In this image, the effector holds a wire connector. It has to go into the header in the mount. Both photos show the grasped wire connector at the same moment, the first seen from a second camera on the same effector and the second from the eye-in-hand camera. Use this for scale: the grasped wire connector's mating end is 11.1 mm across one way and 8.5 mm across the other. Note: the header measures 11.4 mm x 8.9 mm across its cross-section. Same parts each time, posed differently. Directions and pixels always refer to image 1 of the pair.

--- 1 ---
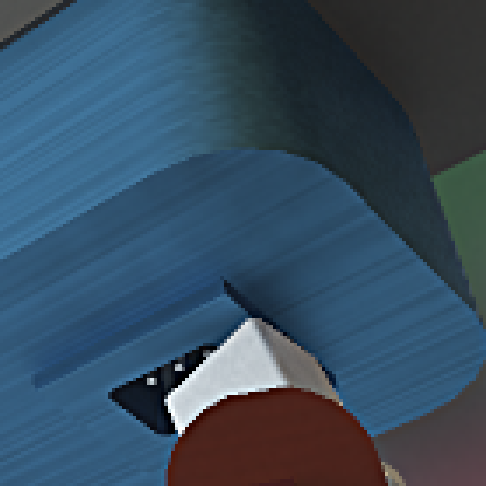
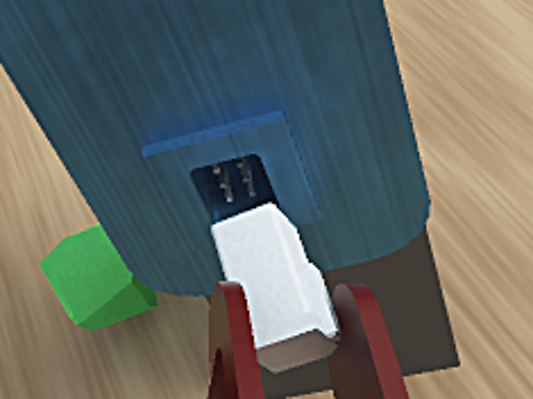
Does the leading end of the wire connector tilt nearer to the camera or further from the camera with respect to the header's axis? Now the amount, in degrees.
12° further
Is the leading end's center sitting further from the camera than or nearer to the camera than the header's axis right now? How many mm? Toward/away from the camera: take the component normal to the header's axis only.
3 mm nearer
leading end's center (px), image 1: [240, 379]
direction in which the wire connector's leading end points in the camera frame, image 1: [-0.13, -0.44, 0.89]

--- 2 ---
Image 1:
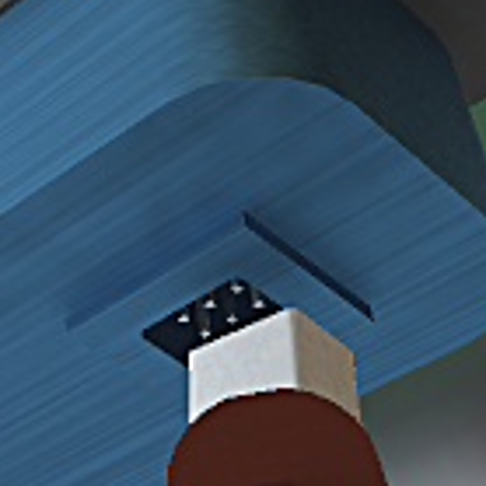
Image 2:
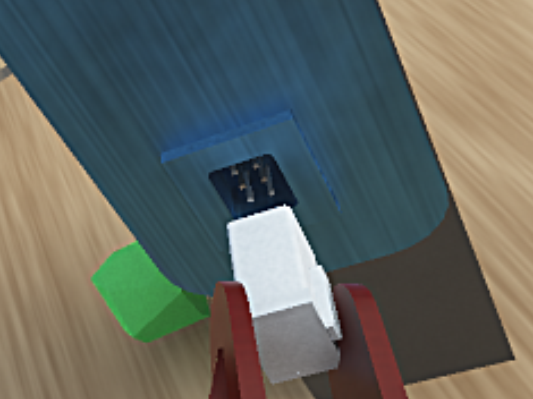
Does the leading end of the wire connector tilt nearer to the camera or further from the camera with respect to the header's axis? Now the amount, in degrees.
2° nearer
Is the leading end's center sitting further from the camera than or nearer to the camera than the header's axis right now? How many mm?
2 mm nearer
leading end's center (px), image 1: [269, 351]
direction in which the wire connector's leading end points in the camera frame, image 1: [0.10, -0.70, 0.71]

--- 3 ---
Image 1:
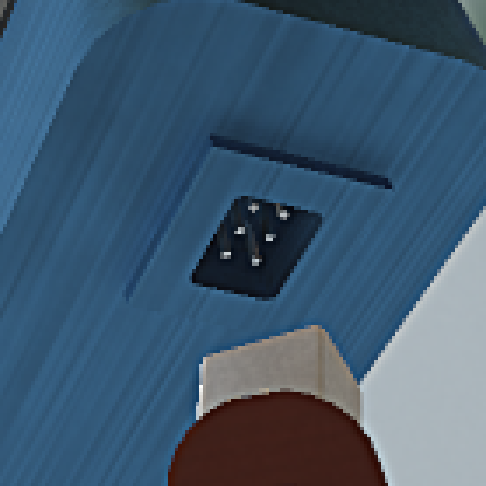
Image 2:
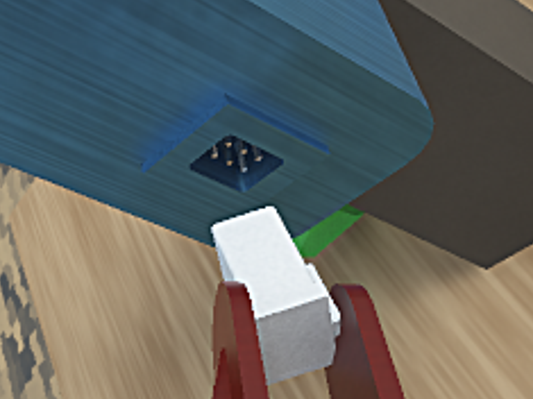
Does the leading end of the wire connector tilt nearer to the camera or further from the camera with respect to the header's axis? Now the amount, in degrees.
7° further
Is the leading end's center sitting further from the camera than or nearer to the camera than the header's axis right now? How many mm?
1 mm further
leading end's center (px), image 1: [280, 373]
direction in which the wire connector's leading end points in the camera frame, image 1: [0.21, -0.54, 0.82]

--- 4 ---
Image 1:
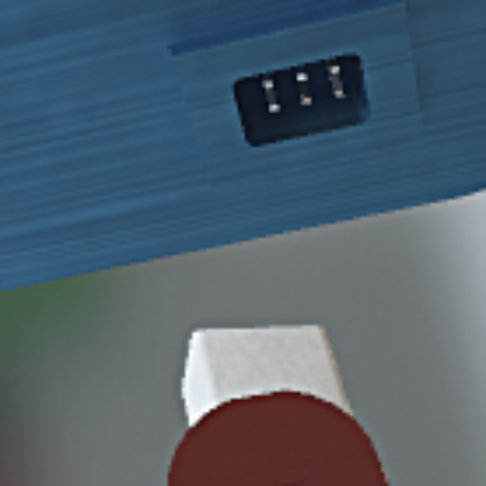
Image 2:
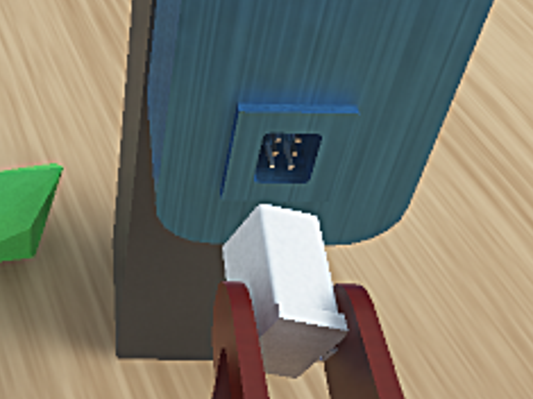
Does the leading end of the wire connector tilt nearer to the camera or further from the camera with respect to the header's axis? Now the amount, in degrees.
0°
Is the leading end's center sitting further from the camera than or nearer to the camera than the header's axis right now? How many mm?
8 mm further
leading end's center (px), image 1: [251, 358]
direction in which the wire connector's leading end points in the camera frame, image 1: [-0.05, -0.64, 0.77]

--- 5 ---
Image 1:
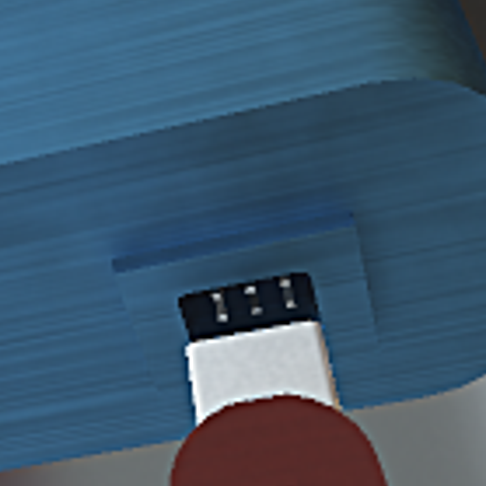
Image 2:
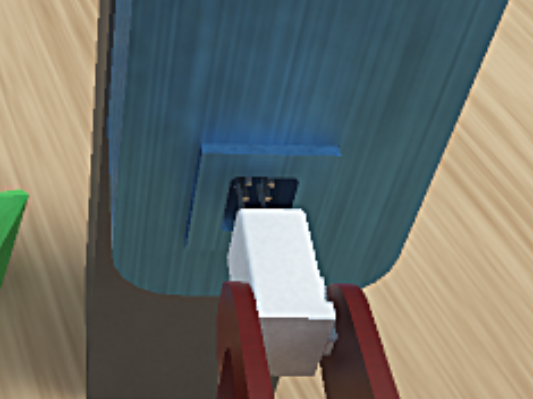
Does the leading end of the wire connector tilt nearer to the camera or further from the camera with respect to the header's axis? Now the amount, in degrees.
0°
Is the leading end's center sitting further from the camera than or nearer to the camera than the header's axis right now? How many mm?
0 mm
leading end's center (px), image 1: [259, 359]
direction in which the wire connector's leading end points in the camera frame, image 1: [0.01, -0.65, 0.76]

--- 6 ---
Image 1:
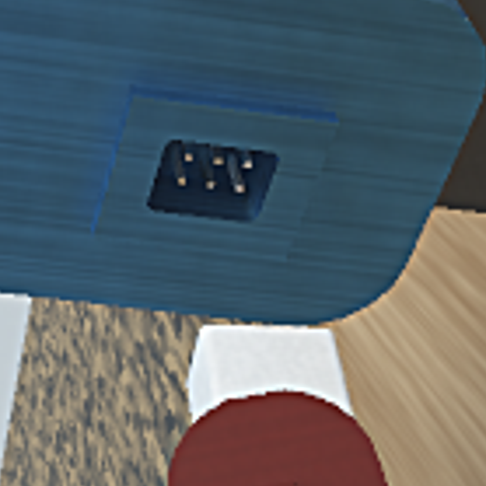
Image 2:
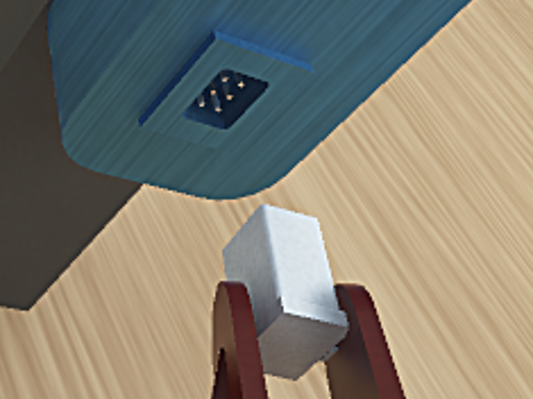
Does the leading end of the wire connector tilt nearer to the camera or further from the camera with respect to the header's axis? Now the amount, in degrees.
7° nearer
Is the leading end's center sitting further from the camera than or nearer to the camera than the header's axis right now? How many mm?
0 mm
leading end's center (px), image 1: [258, 356]
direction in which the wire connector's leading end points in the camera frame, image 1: [0.01, -0.65, 0.76]
